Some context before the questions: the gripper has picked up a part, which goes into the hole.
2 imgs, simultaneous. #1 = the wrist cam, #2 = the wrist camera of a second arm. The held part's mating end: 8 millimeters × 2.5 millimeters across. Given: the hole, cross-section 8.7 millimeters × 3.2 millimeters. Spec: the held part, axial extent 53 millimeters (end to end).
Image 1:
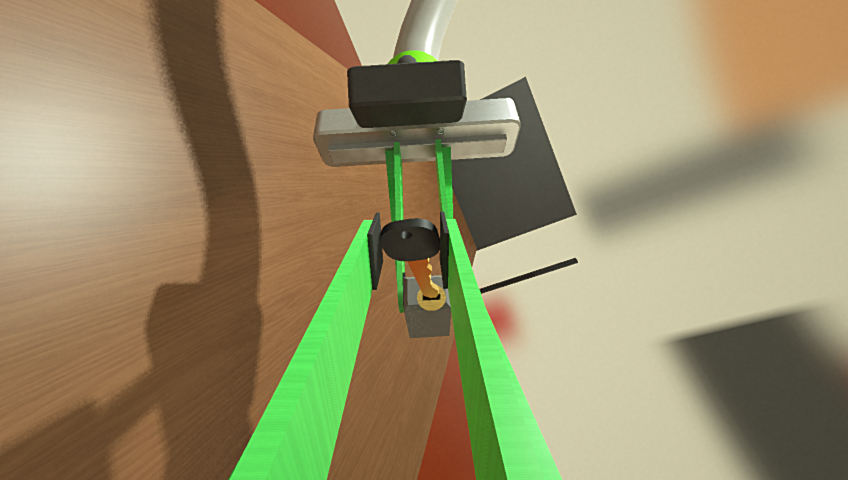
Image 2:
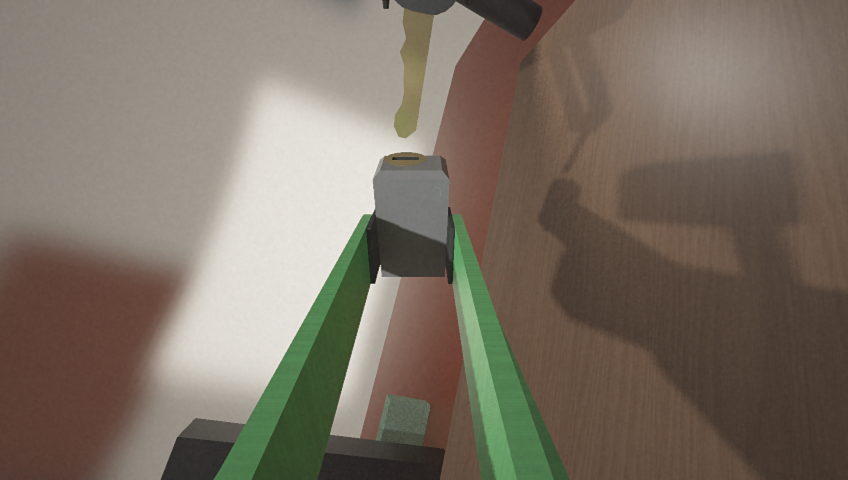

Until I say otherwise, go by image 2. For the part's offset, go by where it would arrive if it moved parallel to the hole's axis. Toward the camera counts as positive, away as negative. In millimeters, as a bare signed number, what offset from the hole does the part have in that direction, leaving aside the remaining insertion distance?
-2.2
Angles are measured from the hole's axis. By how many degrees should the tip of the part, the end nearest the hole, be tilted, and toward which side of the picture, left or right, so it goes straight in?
10° to the right
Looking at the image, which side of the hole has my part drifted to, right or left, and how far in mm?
Left, 0.7 mm
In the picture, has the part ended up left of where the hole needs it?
Yes
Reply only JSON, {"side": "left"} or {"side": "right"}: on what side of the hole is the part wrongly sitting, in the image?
{"side": "left"}
